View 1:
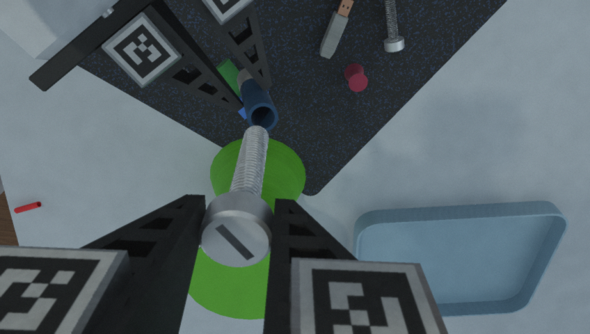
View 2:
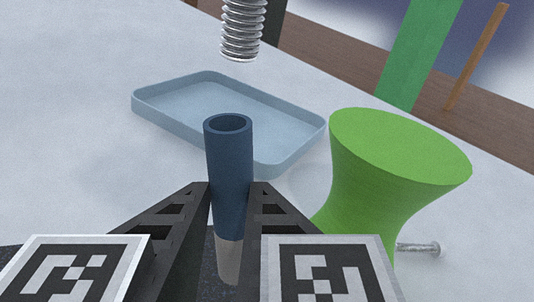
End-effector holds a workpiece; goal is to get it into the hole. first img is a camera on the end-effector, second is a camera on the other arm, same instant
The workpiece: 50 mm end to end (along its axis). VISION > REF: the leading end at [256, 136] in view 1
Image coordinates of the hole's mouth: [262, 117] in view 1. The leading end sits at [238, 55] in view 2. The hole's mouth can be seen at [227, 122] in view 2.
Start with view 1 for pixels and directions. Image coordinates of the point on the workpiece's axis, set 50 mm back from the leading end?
[235, 242]
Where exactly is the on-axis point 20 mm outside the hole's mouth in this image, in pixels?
[271, 141]
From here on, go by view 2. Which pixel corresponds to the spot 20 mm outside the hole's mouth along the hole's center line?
[221, 29]
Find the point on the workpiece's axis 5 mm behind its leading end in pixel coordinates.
[241, 29]
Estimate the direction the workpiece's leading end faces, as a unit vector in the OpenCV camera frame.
[-0.18, 0.79, 0.59]
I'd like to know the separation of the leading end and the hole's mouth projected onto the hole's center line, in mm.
16 mm
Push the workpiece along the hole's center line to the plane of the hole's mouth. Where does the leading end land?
[241, 128]
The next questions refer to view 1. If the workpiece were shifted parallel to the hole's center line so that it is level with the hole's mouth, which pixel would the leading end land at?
[251, 117]
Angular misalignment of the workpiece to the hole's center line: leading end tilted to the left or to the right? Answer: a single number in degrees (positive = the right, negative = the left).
12
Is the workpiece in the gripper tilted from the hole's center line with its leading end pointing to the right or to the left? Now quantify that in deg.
Right, 12°
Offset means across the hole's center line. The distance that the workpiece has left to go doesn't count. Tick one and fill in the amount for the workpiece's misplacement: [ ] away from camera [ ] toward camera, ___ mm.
Toward camera, 1 mm
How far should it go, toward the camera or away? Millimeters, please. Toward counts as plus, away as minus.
-1 mm
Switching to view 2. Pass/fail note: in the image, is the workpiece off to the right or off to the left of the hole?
Off to the right
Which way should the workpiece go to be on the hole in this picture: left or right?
left
